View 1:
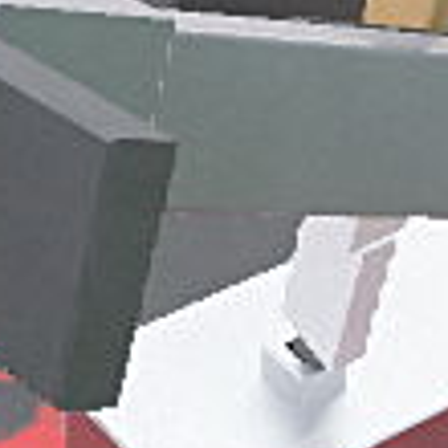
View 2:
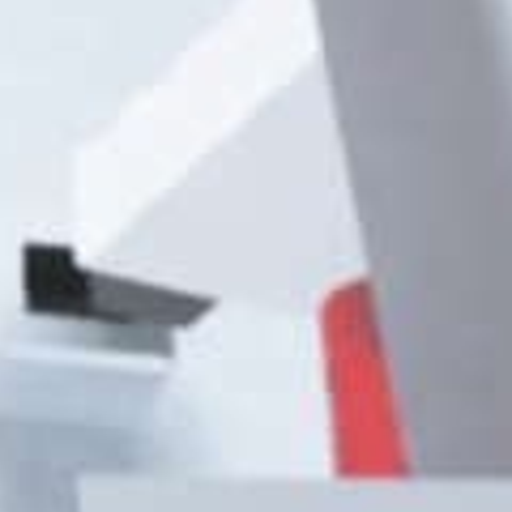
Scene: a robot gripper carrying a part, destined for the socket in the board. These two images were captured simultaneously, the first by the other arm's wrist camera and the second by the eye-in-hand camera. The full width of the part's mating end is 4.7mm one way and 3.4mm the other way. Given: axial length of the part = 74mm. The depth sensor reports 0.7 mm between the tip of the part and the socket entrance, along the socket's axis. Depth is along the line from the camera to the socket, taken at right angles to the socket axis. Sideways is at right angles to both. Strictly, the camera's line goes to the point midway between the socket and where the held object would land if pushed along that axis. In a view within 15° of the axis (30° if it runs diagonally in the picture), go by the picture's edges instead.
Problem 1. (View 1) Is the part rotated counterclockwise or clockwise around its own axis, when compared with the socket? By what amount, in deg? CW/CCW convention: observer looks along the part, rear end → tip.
0°

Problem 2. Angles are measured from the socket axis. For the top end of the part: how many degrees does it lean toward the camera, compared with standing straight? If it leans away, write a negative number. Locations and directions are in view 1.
+12°

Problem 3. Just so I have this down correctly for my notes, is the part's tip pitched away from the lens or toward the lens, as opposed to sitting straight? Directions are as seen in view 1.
Away

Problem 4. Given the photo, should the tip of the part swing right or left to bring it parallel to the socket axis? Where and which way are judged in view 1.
right

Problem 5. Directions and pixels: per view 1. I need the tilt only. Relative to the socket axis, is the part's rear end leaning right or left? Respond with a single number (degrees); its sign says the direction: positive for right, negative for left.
8

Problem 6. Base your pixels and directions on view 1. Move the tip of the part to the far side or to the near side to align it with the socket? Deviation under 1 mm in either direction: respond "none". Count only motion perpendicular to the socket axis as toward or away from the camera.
far side

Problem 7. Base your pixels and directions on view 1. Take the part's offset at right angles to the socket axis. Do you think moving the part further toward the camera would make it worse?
Yes
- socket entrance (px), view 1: (304, 349)
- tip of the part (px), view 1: (314, 356)
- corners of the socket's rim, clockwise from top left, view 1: (281, 344), (304, 333), (328, 354), (305, 365)
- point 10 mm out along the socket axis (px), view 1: (307, 286)
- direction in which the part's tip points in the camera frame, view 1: [-0.15, 0.65, 0.74]
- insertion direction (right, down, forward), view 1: [-0.03, 0.80, 0.60]
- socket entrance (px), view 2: (77, 281)
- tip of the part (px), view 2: (136, 285)
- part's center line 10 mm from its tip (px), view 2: (254, 182)
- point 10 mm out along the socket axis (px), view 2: (135, 164)
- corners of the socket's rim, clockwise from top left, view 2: (20, 239), (130, 250), (135, 324), (23, 313)
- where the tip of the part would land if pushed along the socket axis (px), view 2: (131, 293)
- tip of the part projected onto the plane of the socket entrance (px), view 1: (314, 360)
